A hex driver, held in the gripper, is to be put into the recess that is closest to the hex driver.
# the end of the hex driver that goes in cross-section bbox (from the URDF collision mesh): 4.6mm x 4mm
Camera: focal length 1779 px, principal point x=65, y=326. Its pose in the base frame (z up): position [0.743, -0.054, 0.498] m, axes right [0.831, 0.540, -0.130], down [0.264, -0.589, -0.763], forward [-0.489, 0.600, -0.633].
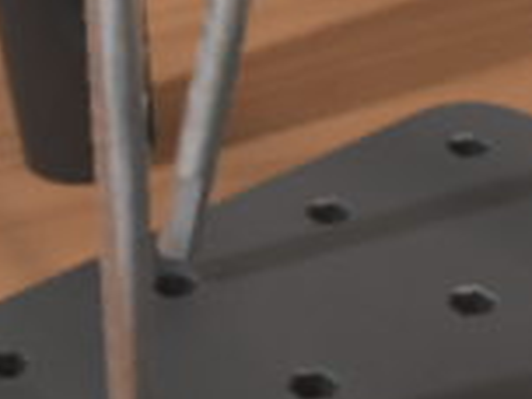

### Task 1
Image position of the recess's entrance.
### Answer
x=174, y=283
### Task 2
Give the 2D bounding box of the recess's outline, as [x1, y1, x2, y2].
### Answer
[152, 271, 196, 295]
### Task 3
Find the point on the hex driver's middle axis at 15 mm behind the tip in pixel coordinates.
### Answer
x=203, y=128
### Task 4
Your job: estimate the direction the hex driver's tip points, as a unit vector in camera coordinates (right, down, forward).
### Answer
[-0.16, 0.88, 0.45]
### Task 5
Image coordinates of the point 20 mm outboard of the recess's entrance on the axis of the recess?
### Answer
x=170, y=127
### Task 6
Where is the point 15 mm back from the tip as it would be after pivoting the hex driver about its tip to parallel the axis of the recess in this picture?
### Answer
x=173, y=137
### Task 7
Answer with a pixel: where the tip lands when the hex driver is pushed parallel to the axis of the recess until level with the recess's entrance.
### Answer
x=177, y=280
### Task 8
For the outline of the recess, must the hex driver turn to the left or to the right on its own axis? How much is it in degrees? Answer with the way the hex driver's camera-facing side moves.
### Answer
Hard to tell from this view: somewhere between 12° right and 46° right. A closer look or another angle would help.
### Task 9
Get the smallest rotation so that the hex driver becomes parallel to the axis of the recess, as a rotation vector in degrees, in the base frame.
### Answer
[15, -5, 0]
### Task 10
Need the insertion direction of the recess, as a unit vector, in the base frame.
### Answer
[-0.03, -0.08, -1.00]
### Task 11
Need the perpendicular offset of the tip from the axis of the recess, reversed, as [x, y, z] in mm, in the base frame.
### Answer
[0.0, -0.6, 0.0]
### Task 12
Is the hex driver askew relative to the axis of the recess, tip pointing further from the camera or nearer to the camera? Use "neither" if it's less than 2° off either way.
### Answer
Nearer
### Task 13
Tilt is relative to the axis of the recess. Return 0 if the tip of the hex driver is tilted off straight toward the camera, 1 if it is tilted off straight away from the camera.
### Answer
0
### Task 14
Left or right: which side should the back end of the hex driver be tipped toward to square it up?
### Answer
Left
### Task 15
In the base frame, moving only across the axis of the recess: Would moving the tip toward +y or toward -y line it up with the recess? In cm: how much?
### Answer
-y, 0.1 cm
